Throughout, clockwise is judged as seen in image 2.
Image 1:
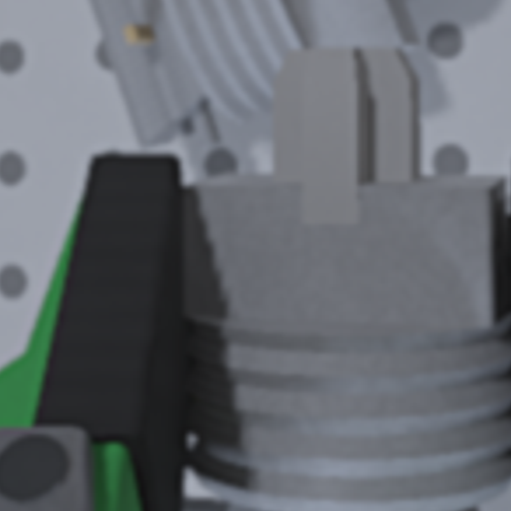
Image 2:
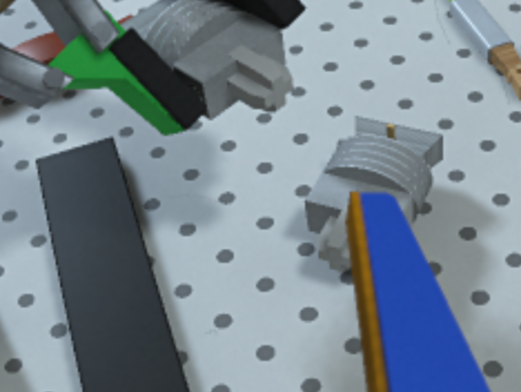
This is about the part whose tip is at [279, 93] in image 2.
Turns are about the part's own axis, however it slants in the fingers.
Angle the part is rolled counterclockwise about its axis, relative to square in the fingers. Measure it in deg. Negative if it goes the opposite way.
-13.9
